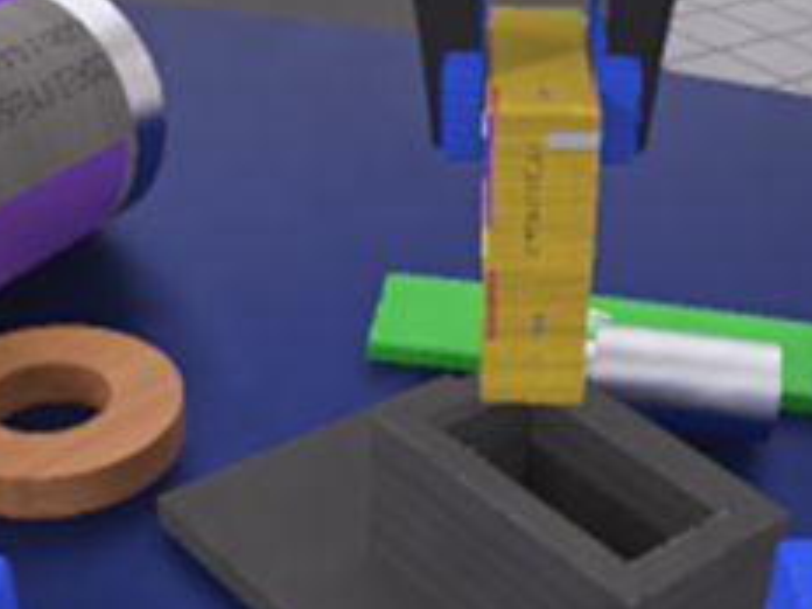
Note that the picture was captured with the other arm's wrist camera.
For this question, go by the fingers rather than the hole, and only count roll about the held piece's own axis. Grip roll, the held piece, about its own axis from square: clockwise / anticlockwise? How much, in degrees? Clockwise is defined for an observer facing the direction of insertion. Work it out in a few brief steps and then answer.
Across its lower end, its midline runs from [487, 336] to [571, 338]
Square in the fingers, that would run from [487, 336] to [571, 338]
So it's rolled about 0°
Answer: 0°
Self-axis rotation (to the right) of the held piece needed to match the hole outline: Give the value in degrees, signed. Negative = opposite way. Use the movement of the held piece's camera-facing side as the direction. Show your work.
Across its lower end, its midline runs from [487, 336] to [571, 338]
Matched to the hole, that would run from [498, 352] to [559, 322]
So it's rolled about 42° to the left
Answer: 42
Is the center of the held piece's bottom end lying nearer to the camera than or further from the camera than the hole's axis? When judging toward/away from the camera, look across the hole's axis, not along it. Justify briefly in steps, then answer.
Lower end at [529, 337], hole at [578, 460]
Gap along the axis ≈ 12.3 mm
Pushed straight in, it lands at [520, 416]
Its miss has a component of 36.4 px further from the camera
Scale that way ≈ 4.36 px/mm
Offset = 36.4 / 4.36 = 8.3 mm
Answer: Further
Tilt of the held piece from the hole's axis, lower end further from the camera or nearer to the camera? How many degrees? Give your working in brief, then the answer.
If it were straight, the held piece would be seen about 59° from end-on
It's seen about 56° from end-on
Its back end leans 59 - 56 = 3° nearer to the camera, so its lower end points further from the camera
Answer: 3° further
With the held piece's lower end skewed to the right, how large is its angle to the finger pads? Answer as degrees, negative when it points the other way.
0
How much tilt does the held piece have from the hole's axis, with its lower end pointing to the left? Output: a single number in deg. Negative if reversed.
-3
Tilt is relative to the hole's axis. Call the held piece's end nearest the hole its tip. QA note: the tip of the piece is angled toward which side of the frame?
Right
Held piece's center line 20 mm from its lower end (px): [534, 199]
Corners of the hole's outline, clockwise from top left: [440, 419], [532, 379], [721, 504], [630, 554]
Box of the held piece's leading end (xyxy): [487, 278, 576, 403]
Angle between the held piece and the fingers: 0°
